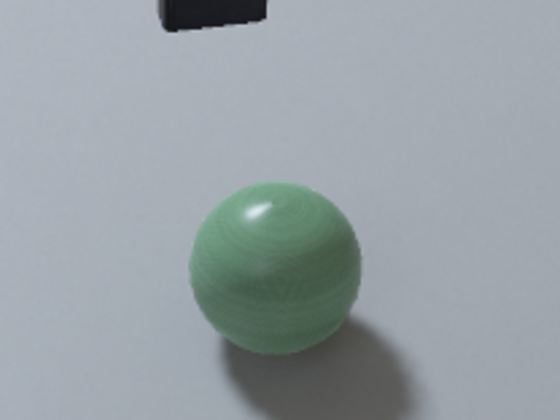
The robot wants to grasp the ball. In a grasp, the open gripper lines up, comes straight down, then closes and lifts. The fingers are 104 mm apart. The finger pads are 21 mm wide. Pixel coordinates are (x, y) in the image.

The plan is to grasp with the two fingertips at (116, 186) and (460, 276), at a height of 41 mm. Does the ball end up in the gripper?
No.
